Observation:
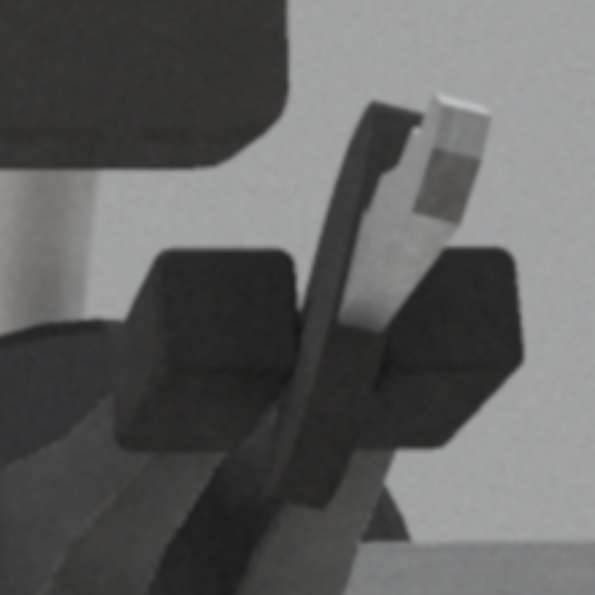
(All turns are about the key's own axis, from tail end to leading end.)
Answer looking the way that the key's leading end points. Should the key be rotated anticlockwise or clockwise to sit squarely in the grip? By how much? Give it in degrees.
Clockwise, 16°
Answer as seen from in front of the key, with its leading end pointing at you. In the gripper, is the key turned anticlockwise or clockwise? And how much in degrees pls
Clockwise, 16°
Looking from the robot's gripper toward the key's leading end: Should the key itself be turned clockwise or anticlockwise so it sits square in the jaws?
Clockwise
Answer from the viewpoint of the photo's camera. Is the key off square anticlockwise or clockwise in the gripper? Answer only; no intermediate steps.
Clockwise
